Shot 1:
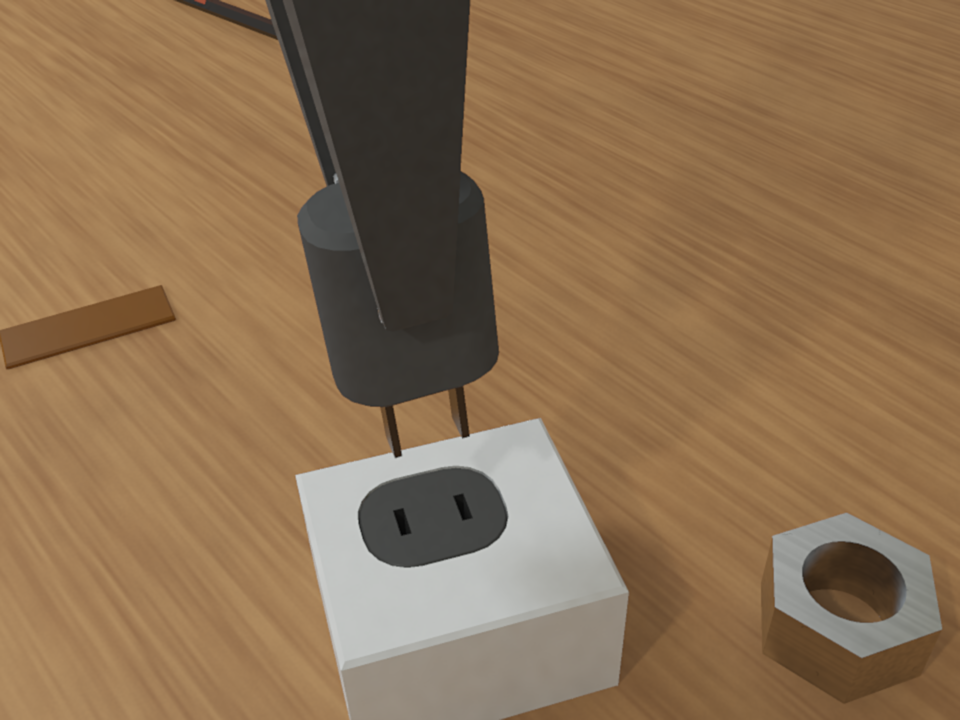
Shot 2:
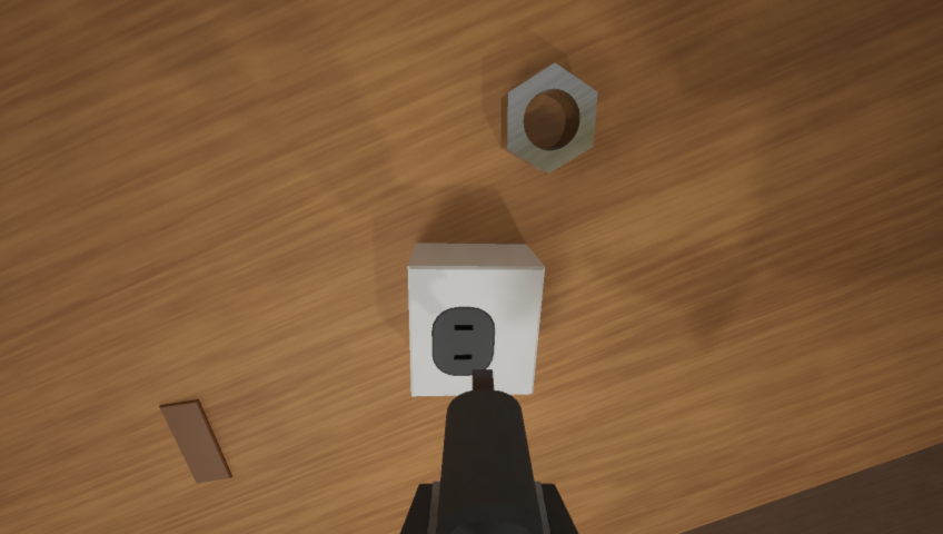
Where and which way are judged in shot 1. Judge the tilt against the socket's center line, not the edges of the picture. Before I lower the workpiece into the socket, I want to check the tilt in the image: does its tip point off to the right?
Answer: Yes
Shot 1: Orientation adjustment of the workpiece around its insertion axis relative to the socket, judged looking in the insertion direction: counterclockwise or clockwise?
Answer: clockwise
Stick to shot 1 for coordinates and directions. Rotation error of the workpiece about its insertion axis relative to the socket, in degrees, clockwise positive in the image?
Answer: -2
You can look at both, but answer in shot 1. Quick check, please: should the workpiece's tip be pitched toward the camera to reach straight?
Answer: No
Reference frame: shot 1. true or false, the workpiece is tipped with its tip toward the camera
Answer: true
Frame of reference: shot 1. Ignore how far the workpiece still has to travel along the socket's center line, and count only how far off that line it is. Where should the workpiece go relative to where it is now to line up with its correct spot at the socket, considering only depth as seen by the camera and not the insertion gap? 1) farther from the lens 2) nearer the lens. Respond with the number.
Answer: 1
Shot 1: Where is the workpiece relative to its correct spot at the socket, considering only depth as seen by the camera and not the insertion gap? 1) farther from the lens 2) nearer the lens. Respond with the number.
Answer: 2
